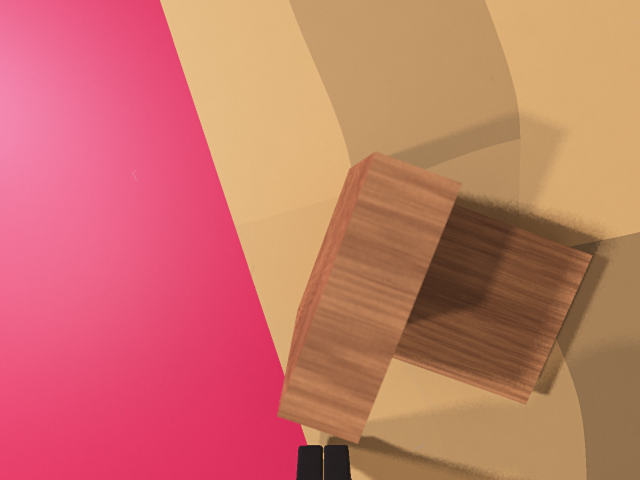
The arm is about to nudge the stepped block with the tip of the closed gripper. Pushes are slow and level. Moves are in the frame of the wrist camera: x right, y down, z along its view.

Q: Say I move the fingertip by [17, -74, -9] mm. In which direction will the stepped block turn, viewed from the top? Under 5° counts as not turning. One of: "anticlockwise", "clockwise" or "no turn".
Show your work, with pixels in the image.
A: The push goes from [323, 454] to [374, 250].
In the image, it goes mostly up.
The center of mass is at [405, 280]. Projected to the push's height, it's at [397, 271].
The push's line passes left of the center of mass.
Pushing up, left of the center of mass, turns it clockwise.
Answer: clockwise

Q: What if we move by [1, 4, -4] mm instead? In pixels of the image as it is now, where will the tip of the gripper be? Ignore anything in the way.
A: [326, 472]

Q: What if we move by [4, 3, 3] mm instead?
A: [334, 458]
